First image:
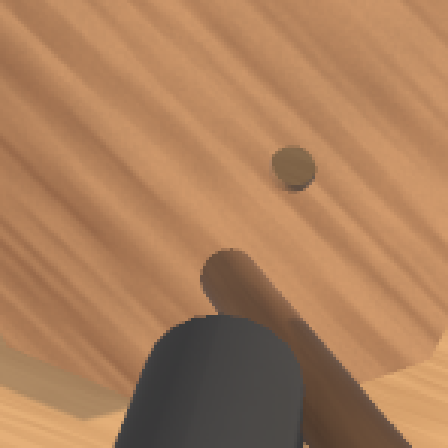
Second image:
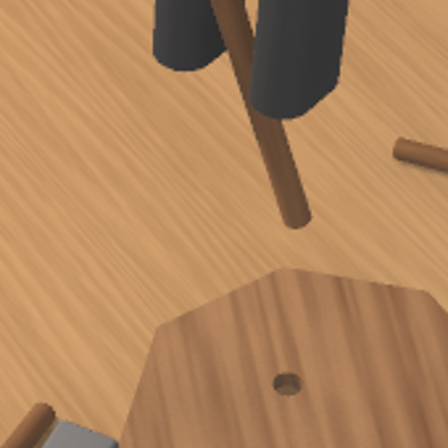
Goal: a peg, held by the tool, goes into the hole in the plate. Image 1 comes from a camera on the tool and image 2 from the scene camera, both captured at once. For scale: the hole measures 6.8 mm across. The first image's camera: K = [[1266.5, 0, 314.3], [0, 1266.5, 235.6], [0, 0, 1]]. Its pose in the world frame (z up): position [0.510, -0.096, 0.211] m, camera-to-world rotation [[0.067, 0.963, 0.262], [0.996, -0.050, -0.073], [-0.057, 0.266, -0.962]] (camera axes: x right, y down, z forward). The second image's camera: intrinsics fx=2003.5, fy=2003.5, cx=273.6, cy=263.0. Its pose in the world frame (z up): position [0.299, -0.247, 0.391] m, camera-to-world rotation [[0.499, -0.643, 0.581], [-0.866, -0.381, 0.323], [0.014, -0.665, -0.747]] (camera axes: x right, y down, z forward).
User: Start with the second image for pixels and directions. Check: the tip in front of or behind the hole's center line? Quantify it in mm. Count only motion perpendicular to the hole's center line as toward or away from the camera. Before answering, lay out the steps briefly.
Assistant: The second image: tip at (298, 222), hole at (287, 384)
The first image: tip at (227, 274), hole at (292, 169)
Let g be the gap along the axis, d the offset away from the second image's camera, and s the offset to the right in the second image
s ≈ 1.3 mm
In the second image it looks 33.4 mm out along the axis: 0.62 g + 0.79 d = 33.4
In the first image it looks -2.8 mm across the axis (right is positive): 0.77 d - 0.63 s = -2.8
Solving: g = 57.1 mm, d = -2.6 mm
Answer: in front, 2.6 mm
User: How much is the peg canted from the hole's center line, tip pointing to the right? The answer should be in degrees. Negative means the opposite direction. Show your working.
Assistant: Tip at (298, 222)
50 mm back along its center line: (232, 16)
If it were straight, that would be at (305, 41)
The difference has a component of 74.3 px to the left
At about 5.26 px/mm, that's 74.3 / 5.26 = 14.1 mm
Its rear end leans asin(14.1 / 50) = 16° that way, so its tip points to the right
Answer: +16
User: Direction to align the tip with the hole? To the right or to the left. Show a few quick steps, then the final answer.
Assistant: Tip at (298, 222), hole at (287, 384)
Gap along the axis ≈ 57.3 mm
Pushed straight in, it lands at (293, 393)
Its miss has a component of 5.6 px to the right
Scale that way ≈ 4.38 px/mm
Offset = 5.6 / 4.38 = 1.3 mm
Answer: left
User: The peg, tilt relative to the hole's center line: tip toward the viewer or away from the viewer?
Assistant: toward
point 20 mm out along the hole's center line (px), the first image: (281, 202)
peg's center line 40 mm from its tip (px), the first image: (349, 436)
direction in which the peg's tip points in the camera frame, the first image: [-0.29, -0.27, 0.92]
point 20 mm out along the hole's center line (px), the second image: (289, 328)
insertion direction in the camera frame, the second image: [-0.01, 0.66, 0.75]
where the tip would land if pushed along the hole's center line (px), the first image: (275, 159)
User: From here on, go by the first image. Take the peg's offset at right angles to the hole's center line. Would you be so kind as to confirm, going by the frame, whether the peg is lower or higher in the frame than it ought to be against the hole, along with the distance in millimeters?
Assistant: Higher, 1.5 mm
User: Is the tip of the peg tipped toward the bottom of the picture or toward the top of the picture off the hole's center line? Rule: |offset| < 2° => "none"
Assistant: none
